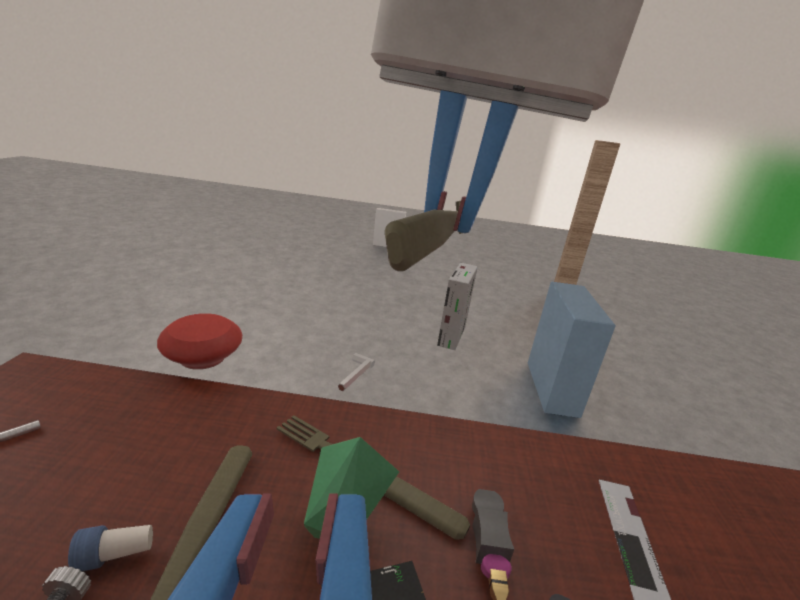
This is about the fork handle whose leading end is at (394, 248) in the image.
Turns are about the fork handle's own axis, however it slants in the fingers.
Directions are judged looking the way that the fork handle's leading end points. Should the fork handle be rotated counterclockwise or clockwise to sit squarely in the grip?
counterclockwise
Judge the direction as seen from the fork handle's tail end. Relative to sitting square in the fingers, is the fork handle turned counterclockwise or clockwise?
clockwise
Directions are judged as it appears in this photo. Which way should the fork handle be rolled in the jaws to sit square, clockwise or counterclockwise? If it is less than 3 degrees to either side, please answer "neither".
clockwise
